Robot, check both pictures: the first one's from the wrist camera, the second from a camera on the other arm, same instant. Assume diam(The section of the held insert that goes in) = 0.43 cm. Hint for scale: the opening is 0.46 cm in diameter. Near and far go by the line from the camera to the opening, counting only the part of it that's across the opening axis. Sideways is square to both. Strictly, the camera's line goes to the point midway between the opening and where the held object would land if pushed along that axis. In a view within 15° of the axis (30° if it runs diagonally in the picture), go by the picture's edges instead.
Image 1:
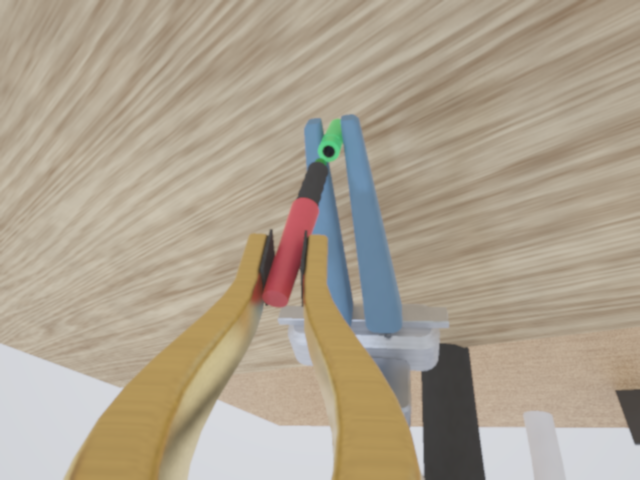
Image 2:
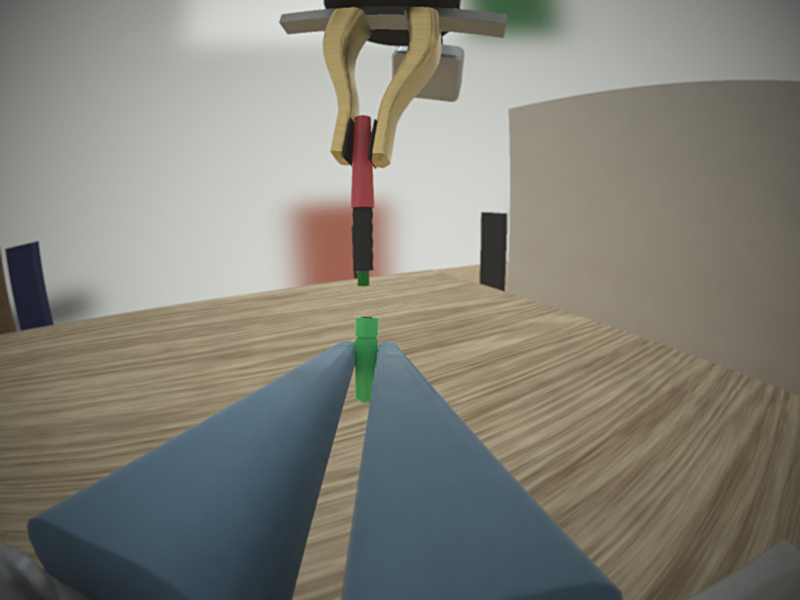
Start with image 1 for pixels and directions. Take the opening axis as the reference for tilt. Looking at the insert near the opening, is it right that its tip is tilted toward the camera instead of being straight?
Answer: Yes
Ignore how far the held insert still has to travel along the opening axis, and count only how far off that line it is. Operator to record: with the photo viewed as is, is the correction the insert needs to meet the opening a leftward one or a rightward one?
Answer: Rightward
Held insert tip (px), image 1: x=320, y=163
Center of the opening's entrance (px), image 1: x=328, y=151
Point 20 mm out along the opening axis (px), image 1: x=320, y=173
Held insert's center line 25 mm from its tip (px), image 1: x=306, y=204
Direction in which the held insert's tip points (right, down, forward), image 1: [0.17, -0.66, 0.73]
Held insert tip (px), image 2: x=363, y=285
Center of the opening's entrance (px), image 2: x=366, y=317
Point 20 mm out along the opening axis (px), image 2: x=367, y=260
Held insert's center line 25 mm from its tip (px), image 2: x=362, y=214
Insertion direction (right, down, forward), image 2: [-0.01, 1.00, 0.01]
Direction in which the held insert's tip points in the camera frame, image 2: [0.01, 0.99, 0.13]
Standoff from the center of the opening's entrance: 11 mm
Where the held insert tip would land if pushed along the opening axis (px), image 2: x=363, y=317
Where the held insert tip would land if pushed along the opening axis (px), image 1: x=325, y=151
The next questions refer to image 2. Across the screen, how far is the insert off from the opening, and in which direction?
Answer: 1 mm to the left
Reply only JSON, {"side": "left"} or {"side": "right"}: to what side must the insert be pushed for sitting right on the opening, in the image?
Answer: {"side": "right"}
